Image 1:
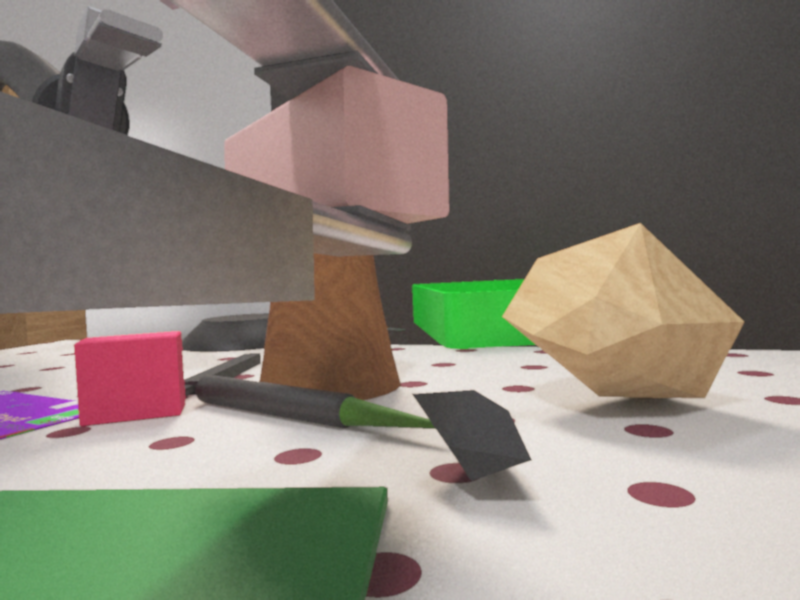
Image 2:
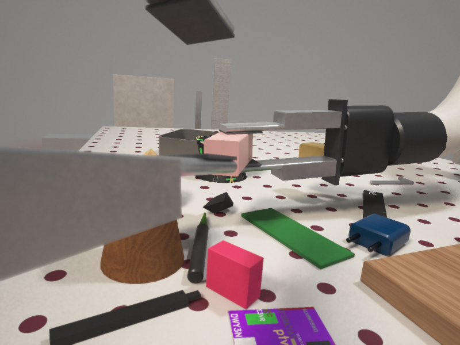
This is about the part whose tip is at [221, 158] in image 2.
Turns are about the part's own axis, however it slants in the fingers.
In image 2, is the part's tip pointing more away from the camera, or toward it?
toward
